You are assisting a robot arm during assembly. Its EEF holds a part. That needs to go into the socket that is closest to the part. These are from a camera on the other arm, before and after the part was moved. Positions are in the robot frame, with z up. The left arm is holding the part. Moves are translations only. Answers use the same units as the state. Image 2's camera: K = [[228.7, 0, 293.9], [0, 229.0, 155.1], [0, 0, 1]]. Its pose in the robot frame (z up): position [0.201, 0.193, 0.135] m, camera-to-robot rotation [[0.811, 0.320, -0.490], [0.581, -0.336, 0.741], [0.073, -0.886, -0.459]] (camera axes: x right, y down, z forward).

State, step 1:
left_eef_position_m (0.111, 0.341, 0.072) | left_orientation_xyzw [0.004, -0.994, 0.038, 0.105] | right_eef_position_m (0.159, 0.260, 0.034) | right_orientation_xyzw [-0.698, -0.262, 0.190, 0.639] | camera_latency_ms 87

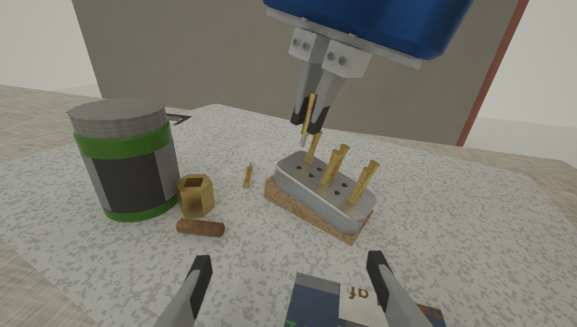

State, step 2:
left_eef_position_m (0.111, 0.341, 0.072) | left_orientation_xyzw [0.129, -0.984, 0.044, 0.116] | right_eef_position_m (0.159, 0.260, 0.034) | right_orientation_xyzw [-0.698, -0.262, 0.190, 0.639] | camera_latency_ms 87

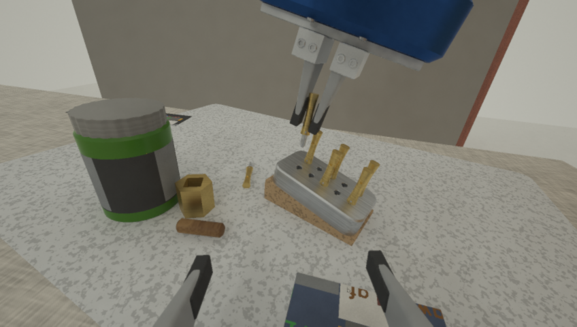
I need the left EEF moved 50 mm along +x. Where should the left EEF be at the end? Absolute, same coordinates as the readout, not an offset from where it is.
(0.161, 0.341, 0.072)
